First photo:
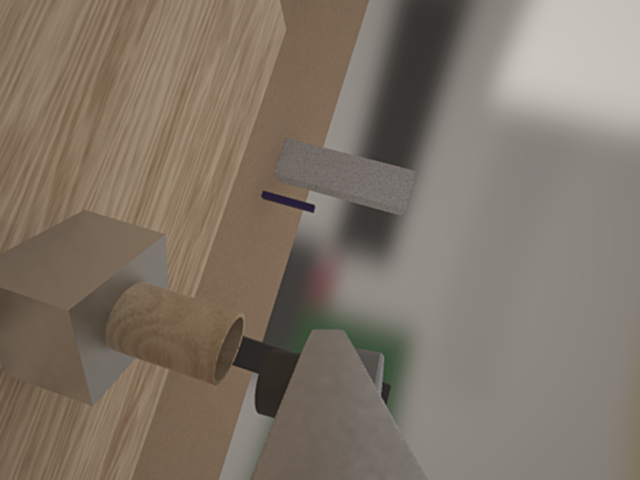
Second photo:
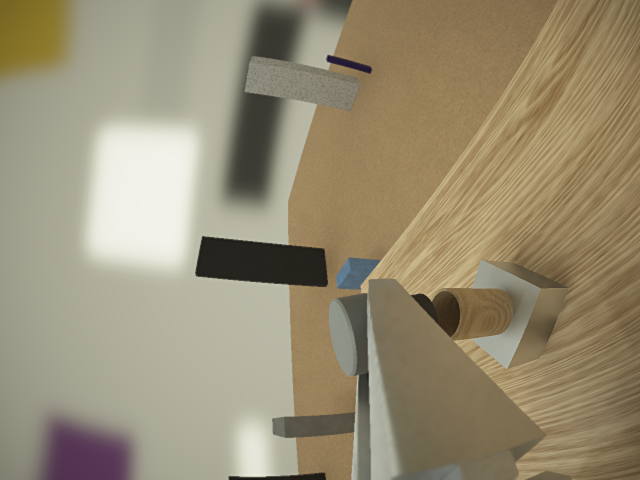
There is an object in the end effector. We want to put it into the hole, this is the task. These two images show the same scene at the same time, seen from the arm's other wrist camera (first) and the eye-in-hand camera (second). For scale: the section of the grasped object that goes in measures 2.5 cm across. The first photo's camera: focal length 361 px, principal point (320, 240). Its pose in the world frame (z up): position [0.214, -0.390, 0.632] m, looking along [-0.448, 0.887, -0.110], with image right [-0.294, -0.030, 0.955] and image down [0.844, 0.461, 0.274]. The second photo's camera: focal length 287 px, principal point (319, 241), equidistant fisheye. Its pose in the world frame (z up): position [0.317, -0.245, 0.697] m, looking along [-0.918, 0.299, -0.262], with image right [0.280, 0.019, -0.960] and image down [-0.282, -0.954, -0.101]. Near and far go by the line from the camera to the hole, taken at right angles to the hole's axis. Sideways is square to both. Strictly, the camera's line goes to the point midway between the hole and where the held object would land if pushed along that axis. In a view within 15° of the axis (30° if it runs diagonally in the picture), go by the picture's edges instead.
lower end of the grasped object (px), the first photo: (267, 380)
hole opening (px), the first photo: (230, 348)
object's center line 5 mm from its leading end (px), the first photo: (279, 383)
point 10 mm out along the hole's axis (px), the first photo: (253, 356)
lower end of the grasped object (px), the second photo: (423, 317)
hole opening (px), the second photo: (443, 314)
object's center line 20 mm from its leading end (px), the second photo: (387, 327)
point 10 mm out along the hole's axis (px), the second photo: (429, 315)
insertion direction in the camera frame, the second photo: [0.96, 0.10, 0.26]
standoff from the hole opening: 19 mm
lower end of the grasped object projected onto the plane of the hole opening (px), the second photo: (452, 316)
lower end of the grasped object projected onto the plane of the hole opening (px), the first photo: (222, 365)

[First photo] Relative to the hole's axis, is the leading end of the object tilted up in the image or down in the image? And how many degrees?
6 degrees down

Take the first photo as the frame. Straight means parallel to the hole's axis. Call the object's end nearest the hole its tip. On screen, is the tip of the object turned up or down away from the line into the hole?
down

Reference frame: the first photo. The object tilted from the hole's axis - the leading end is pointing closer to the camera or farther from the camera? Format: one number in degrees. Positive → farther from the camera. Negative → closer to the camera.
+11

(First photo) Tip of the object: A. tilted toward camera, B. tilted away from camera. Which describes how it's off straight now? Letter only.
B

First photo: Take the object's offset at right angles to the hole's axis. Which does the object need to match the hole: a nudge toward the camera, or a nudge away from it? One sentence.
It needs a nudge away from the camera.
